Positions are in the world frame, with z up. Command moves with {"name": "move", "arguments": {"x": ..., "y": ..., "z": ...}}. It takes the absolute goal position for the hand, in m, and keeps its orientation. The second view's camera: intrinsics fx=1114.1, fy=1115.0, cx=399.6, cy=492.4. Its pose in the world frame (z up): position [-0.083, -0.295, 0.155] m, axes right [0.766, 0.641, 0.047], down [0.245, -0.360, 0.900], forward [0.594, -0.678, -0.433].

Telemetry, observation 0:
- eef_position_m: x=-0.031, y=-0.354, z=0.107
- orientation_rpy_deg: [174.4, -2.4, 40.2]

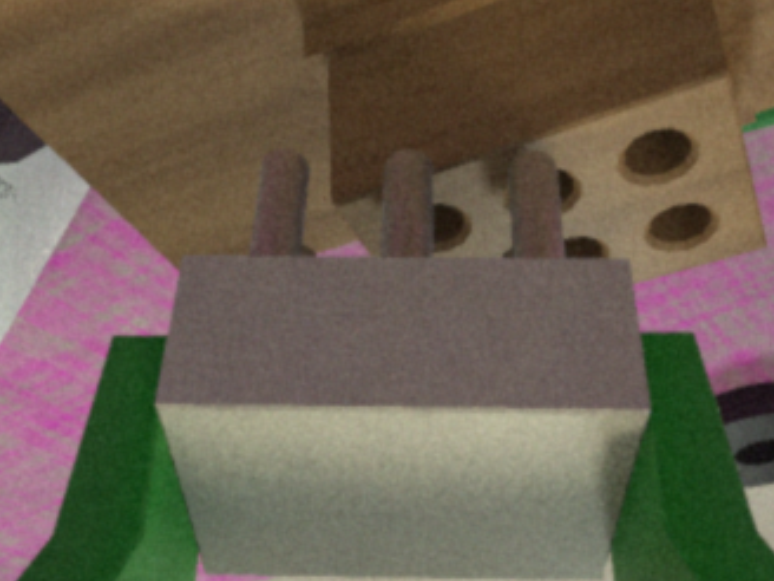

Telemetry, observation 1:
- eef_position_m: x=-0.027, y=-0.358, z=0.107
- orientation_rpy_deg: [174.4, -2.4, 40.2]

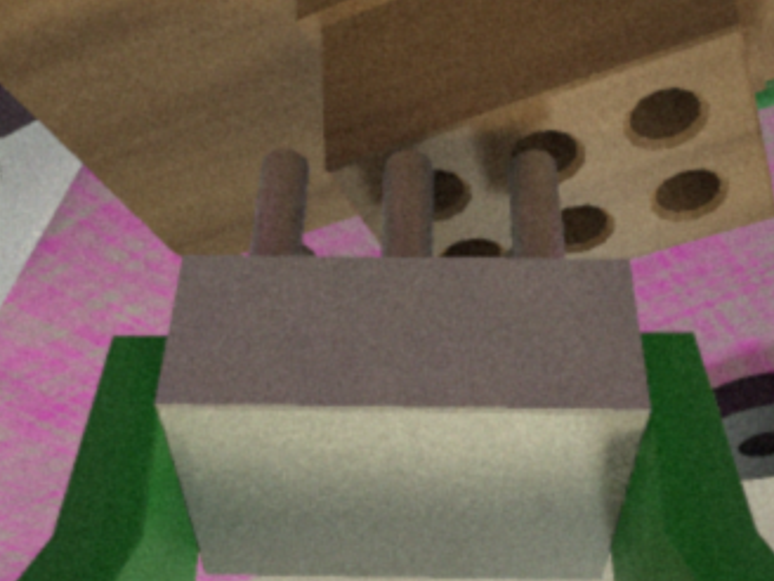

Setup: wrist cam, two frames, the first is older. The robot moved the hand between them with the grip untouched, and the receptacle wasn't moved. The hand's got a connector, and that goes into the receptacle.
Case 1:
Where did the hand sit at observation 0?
x=-0.031, y=-0.354, z=0.107
